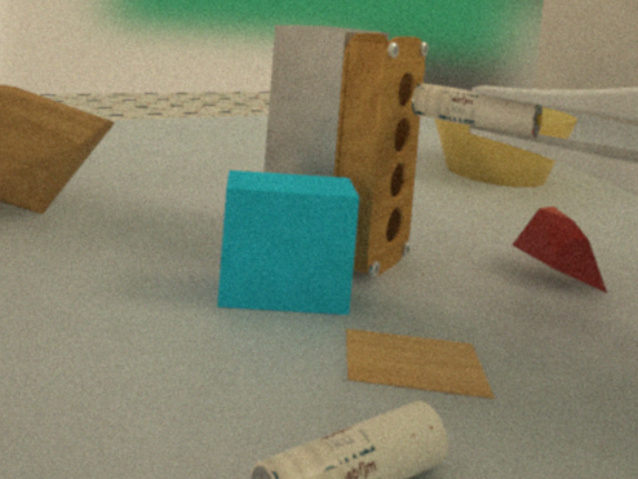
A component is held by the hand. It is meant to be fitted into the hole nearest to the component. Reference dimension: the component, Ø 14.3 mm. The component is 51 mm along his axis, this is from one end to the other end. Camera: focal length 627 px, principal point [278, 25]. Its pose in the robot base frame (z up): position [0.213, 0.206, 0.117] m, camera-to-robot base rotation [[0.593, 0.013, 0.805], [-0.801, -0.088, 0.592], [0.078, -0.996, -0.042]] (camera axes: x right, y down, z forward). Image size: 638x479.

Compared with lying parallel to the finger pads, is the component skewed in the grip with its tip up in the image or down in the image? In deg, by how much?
0 degrees

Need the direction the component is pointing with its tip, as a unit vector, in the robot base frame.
[0.00, 1.00, 0.00]

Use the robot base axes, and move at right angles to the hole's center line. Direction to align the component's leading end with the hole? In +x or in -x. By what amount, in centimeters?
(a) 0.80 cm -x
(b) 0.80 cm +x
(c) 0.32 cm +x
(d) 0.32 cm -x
c

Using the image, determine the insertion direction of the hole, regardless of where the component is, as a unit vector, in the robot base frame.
[0.00, 1.00, 0.00]

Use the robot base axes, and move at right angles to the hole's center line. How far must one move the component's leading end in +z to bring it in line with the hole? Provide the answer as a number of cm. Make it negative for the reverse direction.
+0.27

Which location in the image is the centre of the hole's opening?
[407, 90]

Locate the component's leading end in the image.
[418, 99]

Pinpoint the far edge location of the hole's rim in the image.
[413, 91]

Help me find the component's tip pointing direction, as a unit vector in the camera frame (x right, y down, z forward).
[-0.80, -0.09, 0.59]

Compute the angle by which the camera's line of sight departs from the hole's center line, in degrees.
66 degrees

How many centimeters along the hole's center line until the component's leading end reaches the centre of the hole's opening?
0.71 cm

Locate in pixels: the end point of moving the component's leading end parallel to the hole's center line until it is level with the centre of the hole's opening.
[403, 96]

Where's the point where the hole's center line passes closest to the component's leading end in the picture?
[421, 92]
